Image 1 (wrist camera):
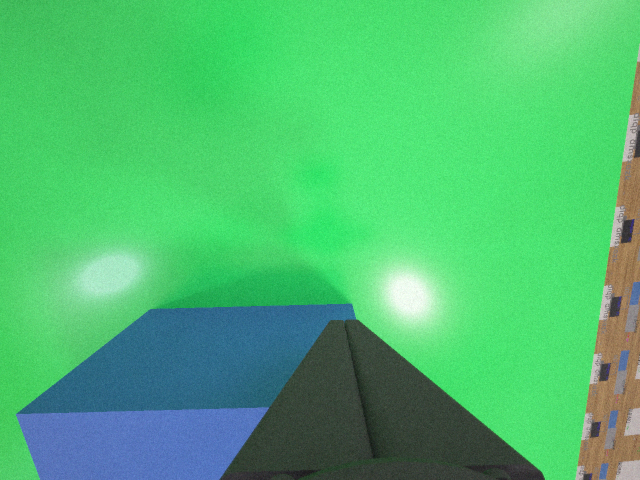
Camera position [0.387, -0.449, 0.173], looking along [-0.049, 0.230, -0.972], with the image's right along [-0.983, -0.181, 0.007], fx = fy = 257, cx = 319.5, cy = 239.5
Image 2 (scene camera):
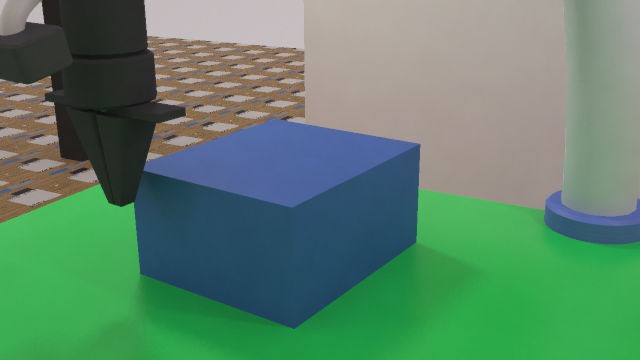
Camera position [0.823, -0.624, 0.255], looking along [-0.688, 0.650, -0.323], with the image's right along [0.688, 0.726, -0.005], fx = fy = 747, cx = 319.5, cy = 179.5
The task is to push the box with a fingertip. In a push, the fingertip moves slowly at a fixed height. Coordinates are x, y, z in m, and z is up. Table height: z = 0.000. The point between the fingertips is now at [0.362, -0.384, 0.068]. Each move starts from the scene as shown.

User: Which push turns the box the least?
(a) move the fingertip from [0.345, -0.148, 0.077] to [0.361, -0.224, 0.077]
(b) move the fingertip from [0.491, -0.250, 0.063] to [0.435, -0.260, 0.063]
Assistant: (b)

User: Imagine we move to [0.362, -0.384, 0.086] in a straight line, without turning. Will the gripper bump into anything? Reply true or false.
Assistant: false

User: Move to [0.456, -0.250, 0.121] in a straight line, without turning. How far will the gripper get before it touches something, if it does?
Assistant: About 0.021 m
